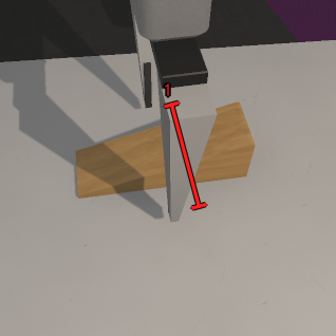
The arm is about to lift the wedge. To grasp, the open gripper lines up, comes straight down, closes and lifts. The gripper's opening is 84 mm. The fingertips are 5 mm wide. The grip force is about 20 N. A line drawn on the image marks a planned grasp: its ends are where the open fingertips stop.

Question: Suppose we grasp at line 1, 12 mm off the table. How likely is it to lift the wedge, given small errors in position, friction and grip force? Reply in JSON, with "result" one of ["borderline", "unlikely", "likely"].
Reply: {"result": "likely"}
